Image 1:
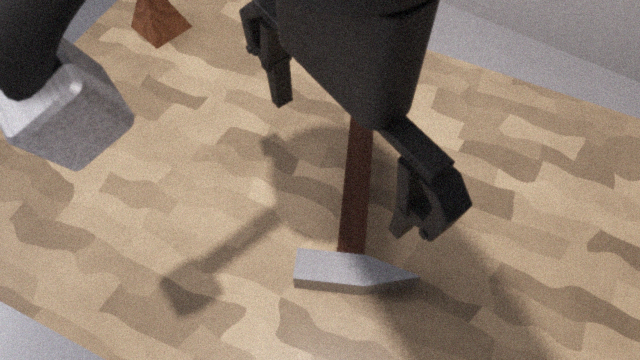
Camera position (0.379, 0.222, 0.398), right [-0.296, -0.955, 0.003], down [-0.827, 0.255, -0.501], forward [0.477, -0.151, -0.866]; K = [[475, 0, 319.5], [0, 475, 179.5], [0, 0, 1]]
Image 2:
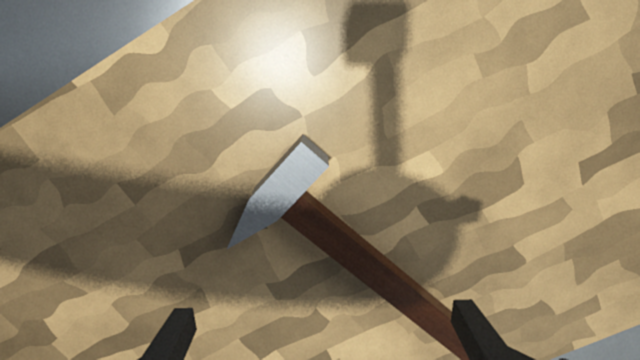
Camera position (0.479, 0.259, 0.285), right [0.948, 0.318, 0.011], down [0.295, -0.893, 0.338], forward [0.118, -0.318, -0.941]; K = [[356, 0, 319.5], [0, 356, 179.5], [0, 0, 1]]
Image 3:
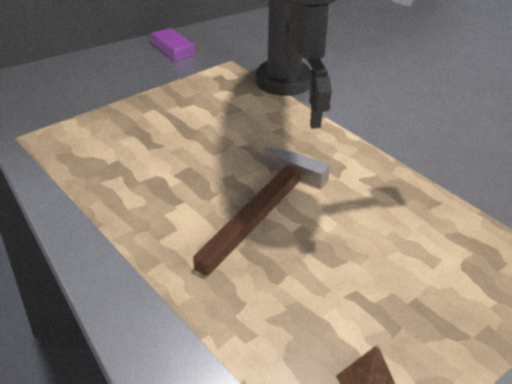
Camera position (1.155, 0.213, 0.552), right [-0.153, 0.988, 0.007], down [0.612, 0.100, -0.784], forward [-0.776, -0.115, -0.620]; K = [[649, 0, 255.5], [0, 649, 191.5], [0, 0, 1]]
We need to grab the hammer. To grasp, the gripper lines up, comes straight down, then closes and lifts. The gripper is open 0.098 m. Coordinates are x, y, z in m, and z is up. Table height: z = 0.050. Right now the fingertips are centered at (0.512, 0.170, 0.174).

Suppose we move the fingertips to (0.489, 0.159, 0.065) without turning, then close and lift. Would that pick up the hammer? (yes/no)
yes

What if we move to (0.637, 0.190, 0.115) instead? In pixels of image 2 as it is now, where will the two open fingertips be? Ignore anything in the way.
(456, 273) and (630, 267)

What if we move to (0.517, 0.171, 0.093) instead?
(247, 223) and (411, 218)
